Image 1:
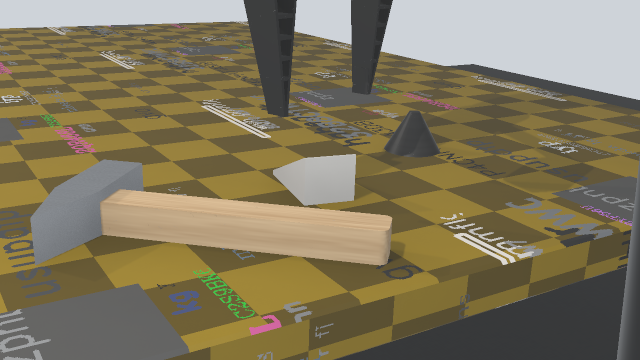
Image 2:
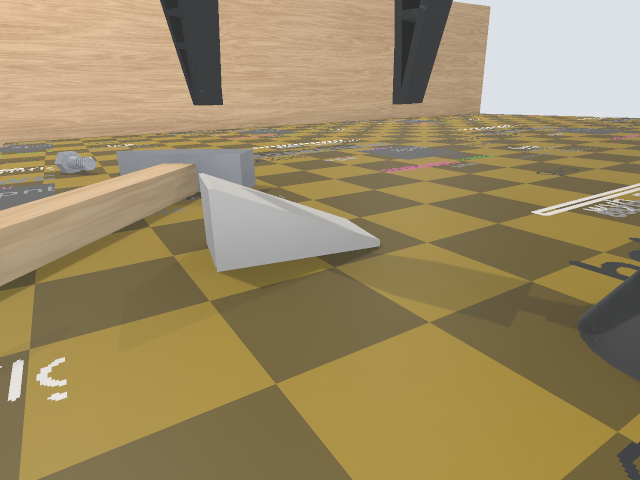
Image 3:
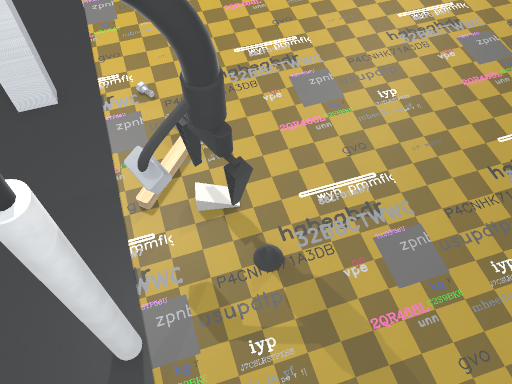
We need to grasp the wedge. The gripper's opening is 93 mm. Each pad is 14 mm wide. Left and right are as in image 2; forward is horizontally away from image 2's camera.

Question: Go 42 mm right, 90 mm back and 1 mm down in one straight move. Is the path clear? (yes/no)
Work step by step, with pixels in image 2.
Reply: Path of the gripper's tip: (291, 104) to (491, 116)
Height above the table: 60 mm to 59 mm
Nothing is in the way.
Answer: yes
